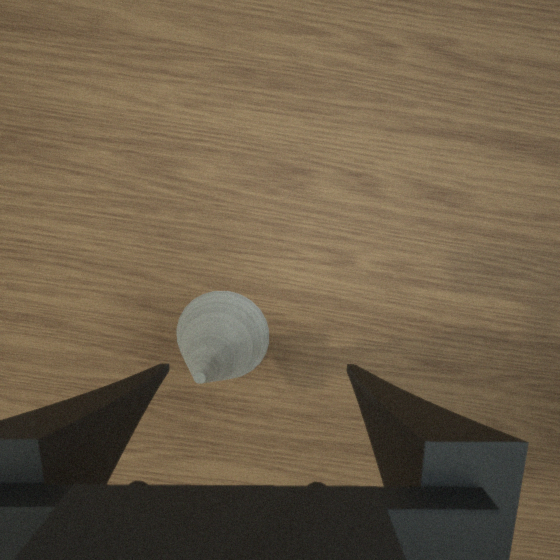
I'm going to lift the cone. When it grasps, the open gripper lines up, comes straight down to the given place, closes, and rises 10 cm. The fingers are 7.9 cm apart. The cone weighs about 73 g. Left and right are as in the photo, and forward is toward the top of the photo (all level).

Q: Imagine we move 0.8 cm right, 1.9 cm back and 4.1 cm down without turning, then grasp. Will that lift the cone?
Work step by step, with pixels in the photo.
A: Open fingertips: (211, 364) and (343, 364)
Their height above the table: 4.0 cm
Way in: a finger hits the cone at (197, 379).
Answer: No

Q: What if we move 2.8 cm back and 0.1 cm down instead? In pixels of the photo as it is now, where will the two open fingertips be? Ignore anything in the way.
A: (174, 421) and (343, 422)

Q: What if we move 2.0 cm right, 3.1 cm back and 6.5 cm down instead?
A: (238, 365) and (353, 365)

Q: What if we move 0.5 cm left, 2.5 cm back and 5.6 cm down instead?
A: (197, 362) and (317, 363)

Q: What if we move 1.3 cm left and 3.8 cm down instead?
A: (172, 336) and (309, 336)

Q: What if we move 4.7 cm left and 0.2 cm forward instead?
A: (63, 362) and (240, 363)

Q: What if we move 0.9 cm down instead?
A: (176, 358) and (342, 359)

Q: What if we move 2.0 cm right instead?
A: (214, 366) and (392, 367)
